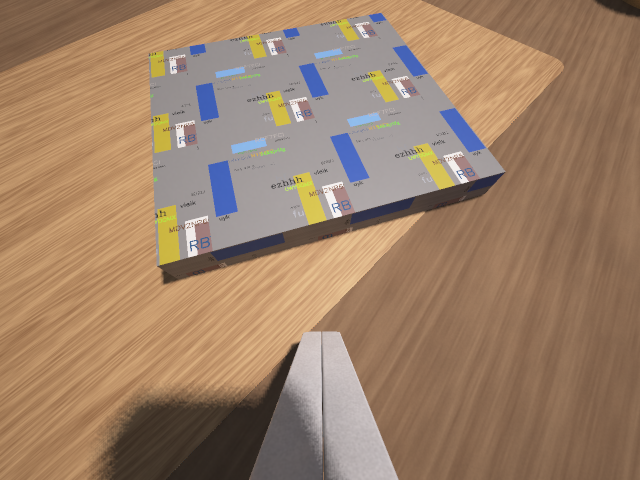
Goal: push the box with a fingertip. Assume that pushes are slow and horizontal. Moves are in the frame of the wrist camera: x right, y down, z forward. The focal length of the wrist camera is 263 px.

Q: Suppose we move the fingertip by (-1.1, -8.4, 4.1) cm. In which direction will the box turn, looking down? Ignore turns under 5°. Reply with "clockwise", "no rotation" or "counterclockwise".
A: no rotation

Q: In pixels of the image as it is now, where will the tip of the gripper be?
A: (301, 165)
